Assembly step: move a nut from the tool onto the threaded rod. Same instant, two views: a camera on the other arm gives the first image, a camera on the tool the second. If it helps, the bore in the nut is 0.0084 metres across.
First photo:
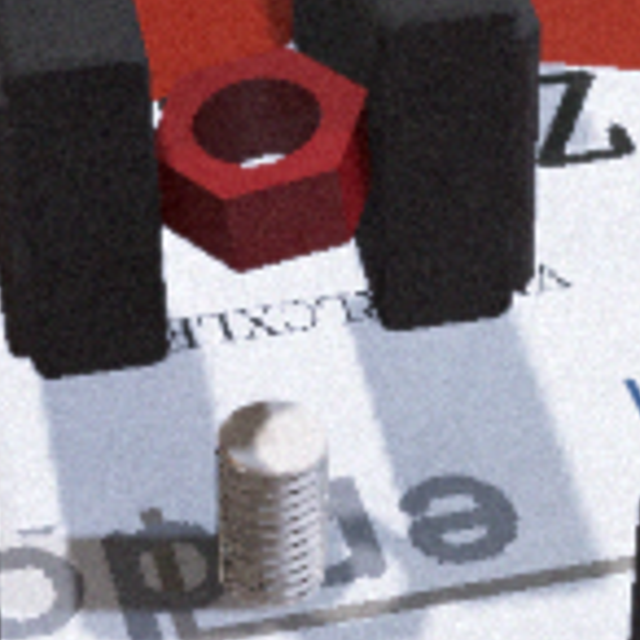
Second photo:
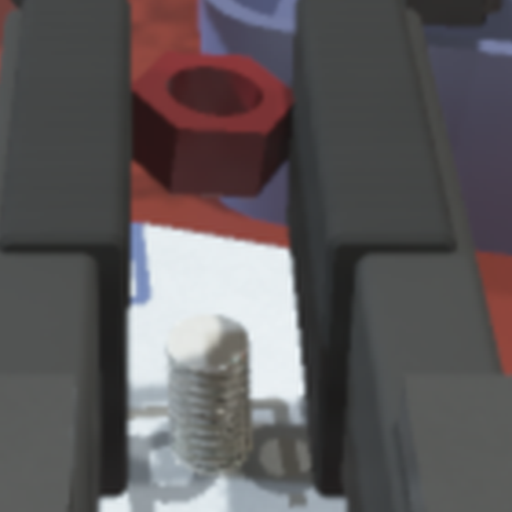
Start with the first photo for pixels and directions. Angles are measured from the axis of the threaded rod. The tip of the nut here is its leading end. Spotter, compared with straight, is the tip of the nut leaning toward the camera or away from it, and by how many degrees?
Away from the camera, 4.5°
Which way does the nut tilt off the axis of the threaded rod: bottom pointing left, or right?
right
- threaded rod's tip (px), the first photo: (272,434)
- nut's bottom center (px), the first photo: (270,199)
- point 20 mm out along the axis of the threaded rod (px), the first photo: (272,205)
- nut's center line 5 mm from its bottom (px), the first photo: (260,141)
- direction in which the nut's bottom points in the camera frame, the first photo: [0.14, 0.70, 0.70]
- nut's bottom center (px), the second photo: (205,157)
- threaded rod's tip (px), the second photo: (208,339)
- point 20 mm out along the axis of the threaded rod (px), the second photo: (203,162)
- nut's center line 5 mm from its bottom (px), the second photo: (212,108)
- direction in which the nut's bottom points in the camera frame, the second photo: [-0.11, 0.90, 0.43]
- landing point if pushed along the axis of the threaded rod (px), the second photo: (209,339)
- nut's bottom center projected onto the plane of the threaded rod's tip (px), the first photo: (270,434)
